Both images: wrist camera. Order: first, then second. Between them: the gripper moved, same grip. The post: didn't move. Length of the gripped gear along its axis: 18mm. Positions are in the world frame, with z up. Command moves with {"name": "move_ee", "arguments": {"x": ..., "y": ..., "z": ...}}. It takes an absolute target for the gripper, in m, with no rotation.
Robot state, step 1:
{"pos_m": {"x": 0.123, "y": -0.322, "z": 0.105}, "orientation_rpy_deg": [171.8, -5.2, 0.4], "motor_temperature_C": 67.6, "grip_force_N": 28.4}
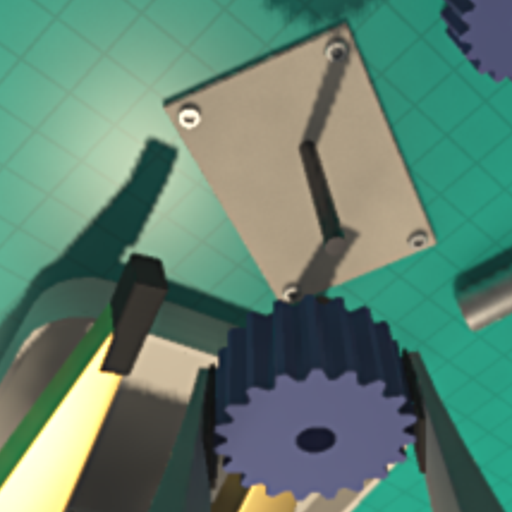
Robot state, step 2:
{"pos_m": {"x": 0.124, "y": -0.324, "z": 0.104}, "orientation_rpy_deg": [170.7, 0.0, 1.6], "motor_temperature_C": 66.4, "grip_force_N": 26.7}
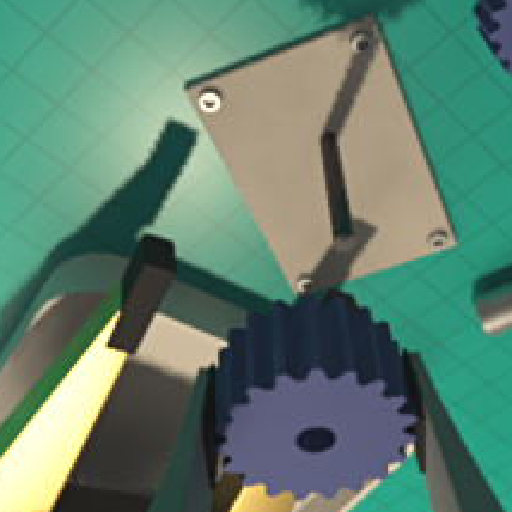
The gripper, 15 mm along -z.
{"name": "move_ee", "arguments": {"x": 0.124, "y": -0.324, "z": 0.089}}
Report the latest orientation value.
[170.7, 0.0, 1.6]
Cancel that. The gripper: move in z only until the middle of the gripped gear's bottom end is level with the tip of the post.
{"name": "move_ee", "arguments": {"x": 0.124, "y": -0.324, "z": 0.071}}
